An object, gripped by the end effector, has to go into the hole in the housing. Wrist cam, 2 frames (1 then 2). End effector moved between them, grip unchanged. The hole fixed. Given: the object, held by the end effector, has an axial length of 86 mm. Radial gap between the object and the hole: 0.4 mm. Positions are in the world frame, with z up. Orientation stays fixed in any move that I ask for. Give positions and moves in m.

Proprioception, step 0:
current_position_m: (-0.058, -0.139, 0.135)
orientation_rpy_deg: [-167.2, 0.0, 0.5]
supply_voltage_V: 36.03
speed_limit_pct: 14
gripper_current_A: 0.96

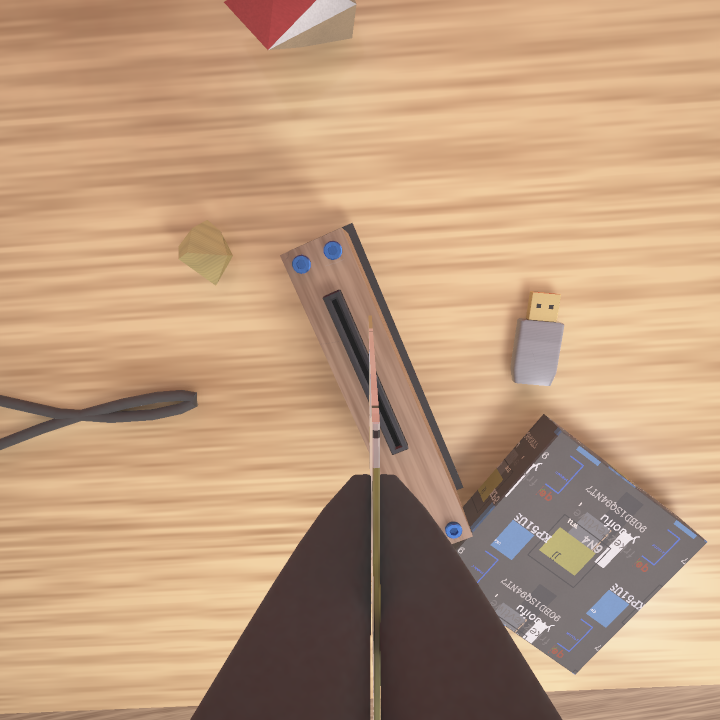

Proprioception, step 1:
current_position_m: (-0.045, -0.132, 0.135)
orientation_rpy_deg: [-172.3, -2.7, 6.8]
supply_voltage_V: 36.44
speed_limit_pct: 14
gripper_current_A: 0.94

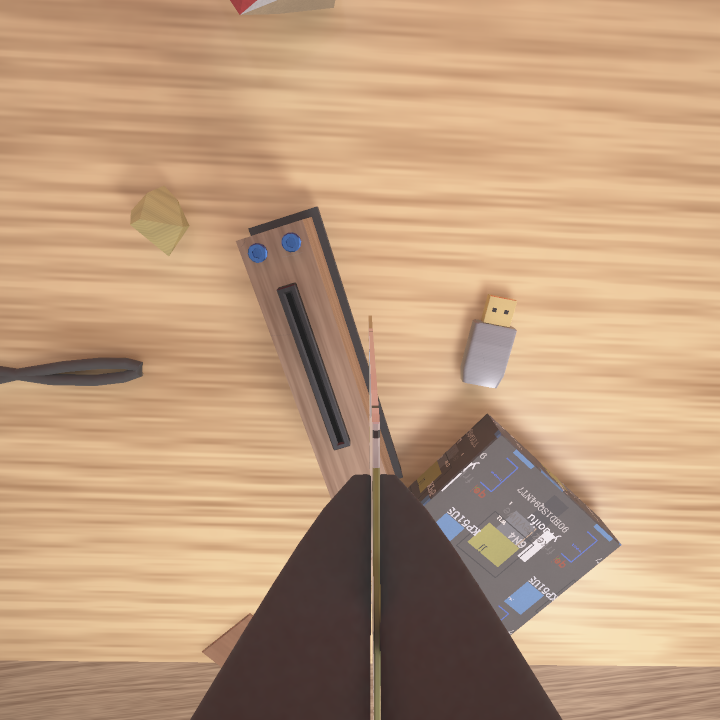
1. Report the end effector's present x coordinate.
-0.045
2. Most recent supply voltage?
36.44 V
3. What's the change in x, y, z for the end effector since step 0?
(0.013, 0.007, 0.000)
